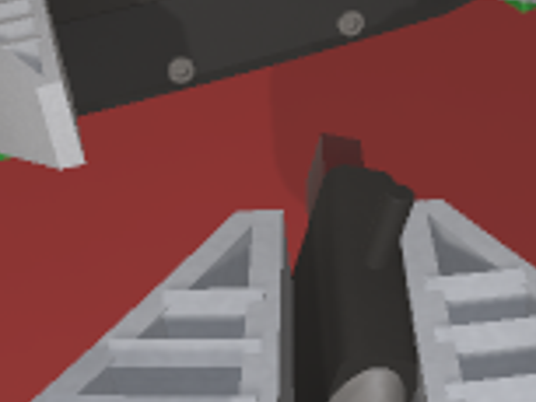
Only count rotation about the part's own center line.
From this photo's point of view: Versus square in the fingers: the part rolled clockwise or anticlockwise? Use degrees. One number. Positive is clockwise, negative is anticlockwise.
+18
